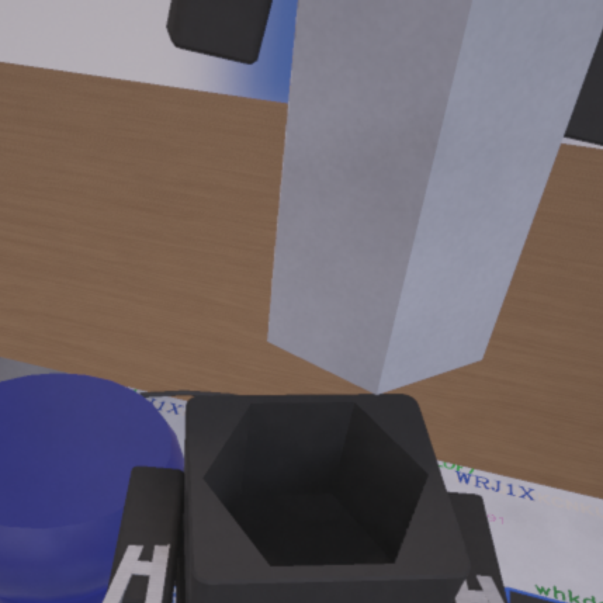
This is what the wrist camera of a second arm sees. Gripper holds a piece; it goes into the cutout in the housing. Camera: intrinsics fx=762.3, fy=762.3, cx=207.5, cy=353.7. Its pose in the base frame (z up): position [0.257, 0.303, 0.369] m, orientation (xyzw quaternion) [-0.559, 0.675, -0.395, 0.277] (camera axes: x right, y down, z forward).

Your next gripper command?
Turn the piece 21.0 deg clockwise, as seen from its back end. Move the piece 1.9 mm left and 12.7 mm closer to the camera. Then guide it straight in.
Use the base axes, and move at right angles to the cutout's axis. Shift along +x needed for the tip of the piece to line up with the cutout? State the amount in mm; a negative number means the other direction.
-9.9
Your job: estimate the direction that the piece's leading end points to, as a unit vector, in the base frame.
[0.18, -0.09, -0.98]
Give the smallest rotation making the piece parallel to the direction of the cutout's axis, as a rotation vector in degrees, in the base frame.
[1, -1, 0]
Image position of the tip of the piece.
(370, 311)
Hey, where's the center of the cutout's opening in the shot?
(316, 476)
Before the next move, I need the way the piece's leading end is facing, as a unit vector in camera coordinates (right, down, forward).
[-0.02, 0.73, 0.69]
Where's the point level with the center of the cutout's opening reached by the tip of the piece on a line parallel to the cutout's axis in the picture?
(344, 415)
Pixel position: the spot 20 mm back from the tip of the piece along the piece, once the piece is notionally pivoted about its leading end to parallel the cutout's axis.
(403, 180)
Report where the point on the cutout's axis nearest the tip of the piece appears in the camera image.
(340, 371)
